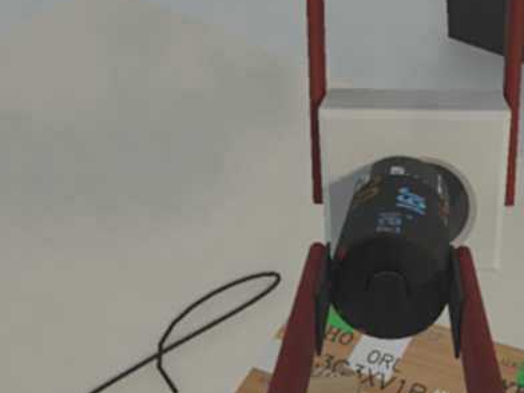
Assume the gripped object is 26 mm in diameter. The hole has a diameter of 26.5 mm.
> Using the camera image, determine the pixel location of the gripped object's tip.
[401, 202]
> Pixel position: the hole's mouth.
[422, 210]
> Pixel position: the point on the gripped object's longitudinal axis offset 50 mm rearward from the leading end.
[388, 288]
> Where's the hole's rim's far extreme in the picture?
[421, 255]
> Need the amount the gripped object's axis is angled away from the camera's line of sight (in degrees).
21 degrees
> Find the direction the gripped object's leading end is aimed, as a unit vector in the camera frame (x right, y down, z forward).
[0.04, -0.49, 0.87]
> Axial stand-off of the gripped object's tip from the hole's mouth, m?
0.0010 m
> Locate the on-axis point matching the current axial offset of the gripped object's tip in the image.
[422, 212]
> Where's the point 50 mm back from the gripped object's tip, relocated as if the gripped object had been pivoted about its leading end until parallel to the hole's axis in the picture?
[397, 282]
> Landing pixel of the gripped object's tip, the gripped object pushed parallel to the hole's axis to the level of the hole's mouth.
[401, 200]
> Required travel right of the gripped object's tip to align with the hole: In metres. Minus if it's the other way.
0.0057
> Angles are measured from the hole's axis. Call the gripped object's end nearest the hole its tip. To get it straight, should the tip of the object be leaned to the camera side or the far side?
Lean it 2° to the far side.
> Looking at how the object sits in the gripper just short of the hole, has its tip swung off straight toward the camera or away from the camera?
Its tip has swung 2° toward the camera.
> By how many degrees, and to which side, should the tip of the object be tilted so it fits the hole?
2° to the left
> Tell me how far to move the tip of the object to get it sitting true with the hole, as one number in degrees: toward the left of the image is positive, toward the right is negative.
2°
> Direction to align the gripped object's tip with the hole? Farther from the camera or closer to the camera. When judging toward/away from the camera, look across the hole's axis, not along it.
farther
